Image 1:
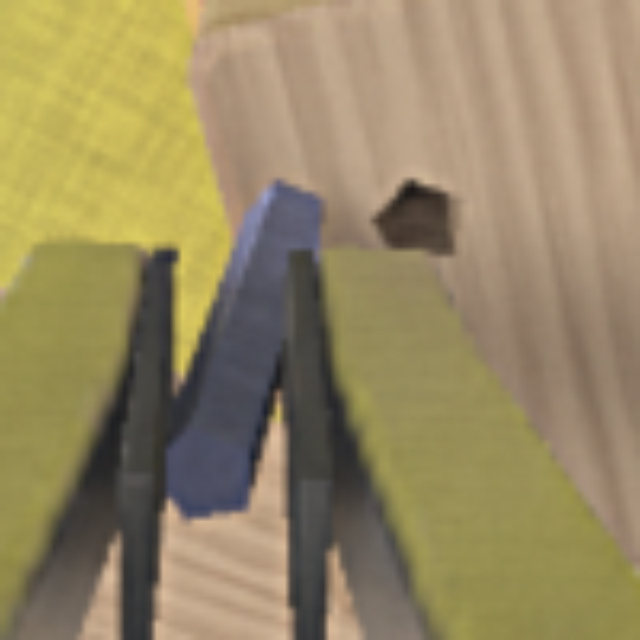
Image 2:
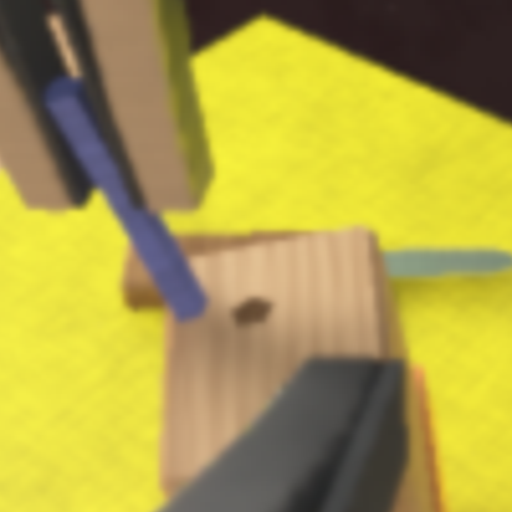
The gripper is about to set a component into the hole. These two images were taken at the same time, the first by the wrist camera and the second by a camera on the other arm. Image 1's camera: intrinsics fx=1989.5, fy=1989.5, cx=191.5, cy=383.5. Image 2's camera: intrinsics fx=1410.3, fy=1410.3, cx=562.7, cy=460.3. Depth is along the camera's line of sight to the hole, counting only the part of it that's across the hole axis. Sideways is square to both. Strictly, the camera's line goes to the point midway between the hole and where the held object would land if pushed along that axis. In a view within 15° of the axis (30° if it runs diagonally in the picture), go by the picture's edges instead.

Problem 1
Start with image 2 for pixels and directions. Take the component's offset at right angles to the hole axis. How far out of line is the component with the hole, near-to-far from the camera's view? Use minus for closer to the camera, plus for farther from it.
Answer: +6.1 mm

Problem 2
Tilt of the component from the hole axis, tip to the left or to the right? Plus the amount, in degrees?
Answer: 6 degrees right

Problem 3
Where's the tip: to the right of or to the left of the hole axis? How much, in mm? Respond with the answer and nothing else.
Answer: 9.9 mm left

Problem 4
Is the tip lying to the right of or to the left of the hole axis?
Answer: left
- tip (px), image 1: (287, 218)
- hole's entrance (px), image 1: (419, 223)
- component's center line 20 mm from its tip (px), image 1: (258, 308)
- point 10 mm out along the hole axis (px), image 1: (425, 262)
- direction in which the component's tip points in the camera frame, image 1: [0.16, -0.43, 0.89]
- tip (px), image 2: (190, 308)
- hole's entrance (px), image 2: (252, 311)
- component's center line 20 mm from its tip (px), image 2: (142, 225)
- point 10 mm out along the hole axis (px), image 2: (236, 269)
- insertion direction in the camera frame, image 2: [0.11, 0.66, 0.74]
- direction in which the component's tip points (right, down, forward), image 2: [0.22, 0.63, 0.75]
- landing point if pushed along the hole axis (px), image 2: (191, 310)
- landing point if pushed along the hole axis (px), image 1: (287, 216)

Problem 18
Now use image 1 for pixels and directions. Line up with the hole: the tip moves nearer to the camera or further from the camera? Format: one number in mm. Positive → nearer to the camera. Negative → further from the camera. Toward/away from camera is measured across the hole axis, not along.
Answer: -1.5

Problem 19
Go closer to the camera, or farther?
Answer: Farther.

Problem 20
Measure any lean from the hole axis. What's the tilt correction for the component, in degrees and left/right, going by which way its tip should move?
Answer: 6° left

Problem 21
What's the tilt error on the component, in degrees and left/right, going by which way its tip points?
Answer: 6° right
